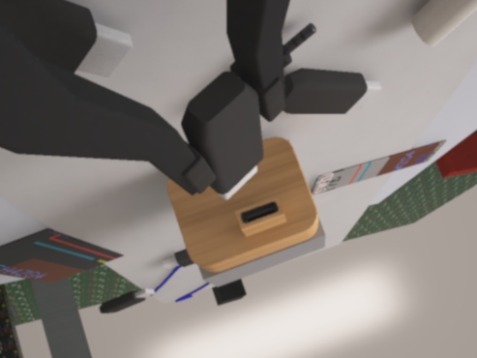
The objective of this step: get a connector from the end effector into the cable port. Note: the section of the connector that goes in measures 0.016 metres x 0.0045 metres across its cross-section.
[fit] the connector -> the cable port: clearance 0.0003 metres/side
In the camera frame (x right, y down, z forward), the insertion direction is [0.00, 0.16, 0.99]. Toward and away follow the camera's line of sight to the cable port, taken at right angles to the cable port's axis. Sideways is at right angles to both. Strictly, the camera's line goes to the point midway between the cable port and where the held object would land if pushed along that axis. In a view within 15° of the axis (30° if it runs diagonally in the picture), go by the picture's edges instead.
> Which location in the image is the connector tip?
[237, 181]

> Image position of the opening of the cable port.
[259, 212]

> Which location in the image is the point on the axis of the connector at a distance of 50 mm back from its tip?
[216, 97]

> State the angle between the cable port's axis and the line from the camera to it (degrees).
17 degrees

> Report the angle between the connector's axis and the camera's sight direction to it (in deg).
24 degrees

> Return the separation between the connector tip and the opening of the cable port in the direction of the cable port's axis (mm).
42.9 mm

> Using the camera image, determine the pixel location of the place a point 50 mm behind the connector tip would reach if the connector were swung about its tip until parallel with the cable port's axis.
[200, 110]

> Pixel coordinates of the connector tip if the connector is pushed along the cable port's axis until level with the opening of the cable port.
[255, 214]

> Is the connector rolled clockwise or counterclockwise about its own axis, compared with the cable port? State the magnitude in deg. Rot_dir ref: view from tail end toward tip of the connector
counterclockwise, 28 degrees

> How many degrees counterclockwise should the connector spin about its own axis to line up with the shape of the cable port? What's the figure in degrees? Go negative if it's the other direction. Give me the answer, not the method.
-28

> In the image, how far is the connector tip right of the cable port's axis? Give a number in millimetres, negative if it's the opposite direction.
-2.1

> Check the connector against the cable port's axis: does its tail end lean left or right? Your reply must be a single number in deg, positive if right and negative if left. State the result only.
6

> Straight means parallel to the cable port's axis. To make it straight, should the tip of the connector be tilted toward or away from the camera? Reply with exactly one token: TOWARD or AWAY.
AWAY

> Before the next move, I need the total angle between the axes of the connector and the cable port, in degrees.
6 degrees
